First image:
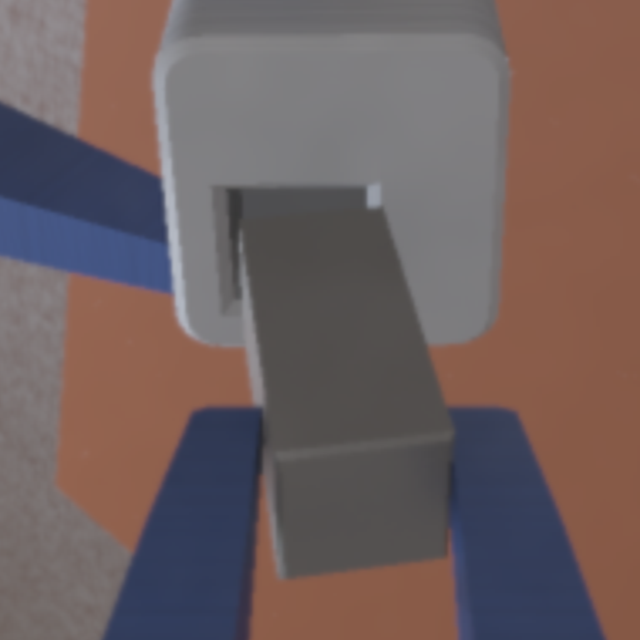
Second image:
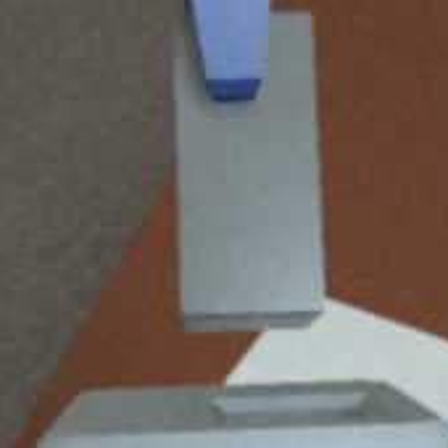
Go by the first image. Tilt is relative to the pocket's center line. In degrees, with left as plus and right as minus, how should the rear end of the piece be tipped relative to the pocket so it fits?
+9.4°
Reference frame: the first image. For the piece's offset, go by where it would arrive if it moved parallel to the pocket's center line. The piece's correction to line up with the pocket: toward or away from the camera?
Away
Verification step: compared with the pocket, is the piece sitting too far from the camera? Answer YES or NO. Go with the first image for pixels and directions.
NO
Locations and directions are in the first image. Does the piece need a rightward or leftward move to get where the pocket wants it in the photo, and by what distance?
Leftward, 1.7 mm
